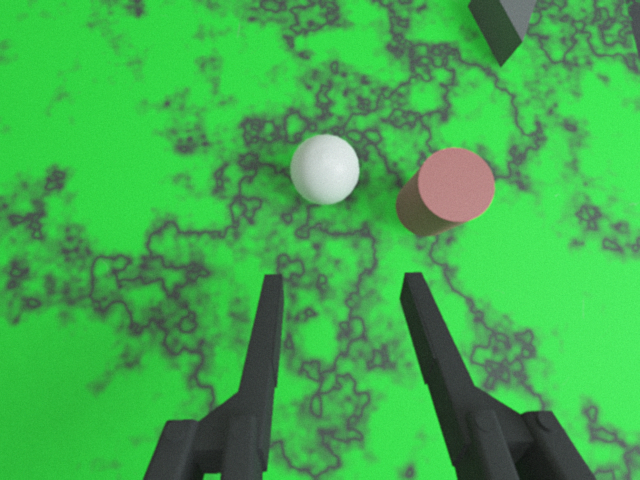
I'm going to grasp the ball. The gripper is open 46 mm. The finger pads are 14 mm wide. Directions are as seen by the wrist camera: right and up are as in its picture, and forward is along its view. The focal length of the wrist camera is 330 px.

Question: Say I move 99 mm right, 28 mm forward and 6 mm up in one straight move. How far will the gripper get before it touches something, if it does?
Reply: All the way

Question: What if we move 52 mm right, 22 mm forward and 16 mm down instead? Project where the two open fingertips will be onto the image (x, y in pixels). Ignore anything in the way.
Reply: (403, 315) and (503, 313)

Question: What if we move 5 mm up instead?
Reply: (283, 274) and (401, 272)

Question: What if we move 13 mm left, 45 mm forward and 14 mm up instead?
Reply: (267, 248) and (355, 247)
